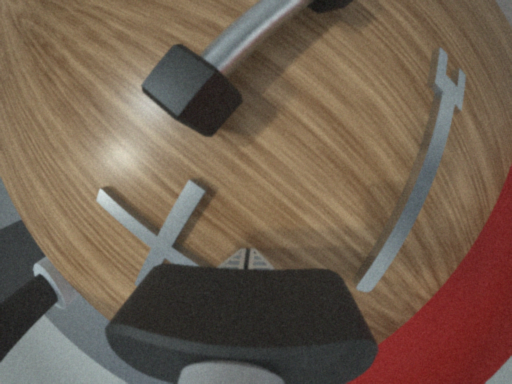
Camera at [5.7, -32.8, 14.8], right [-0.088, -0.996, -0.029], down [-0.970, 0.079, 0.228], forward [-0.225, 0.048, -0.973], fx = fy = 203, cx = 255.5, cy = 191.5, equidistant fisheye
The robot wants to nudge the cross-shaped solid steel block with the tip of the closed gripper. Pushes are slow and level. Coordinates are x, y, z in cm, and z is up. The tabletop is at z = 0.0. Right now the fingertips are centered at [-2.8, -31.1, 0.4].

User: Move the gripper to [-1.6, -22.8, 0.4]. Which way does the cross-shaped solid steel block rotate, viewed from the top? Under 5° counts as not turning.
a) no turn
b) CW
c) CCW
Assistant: a

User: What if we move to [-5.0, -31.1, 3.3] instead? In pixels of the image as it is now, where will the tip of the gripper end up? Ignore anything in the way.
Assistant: [249, 298]

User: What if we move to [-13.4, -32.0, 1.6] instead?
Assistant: [268, 341]
